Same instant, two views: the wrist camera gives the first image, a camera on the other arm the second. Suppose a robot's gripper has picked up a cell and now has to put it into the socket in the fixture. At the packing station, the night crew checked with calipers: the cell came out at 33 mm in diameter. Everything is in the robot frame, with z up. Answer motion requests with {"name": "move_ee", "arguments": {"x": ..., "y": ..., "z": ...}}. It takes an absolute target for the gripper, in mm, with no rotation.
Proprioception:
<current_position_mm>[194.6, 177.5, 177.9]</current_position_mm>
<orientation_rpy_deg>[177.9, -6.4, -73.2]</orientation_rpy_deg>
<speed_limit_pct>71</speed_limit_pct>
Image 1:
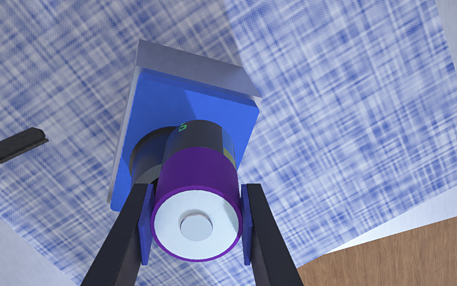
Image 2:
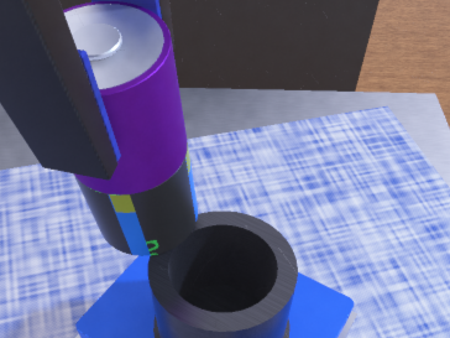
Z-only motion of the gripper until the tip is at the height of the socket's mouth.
{"name": "move_ee", "arguments": {"x": 194.6, "y": 177.5, "z": 176.0}}
